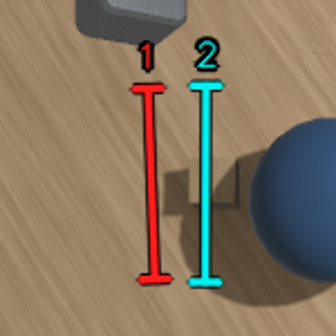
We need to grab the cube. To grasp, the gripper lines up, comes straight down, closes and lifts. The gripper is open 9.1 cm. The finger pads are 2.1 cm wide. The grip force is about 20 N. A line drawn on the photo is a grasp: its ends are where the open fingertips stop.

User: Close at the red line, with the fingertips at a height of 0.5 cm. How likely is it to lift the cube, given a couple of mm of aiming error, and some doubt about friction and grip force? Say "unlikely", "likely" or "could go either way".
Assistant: unlikely
